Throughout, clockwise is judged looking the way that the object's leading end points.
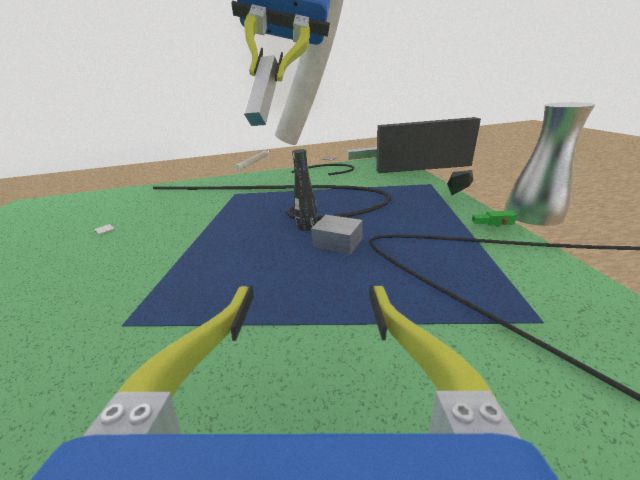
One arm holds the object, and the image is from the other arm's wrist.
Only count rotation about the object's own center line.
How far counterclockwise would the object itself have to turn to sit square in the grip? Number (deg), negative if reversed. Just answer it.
21
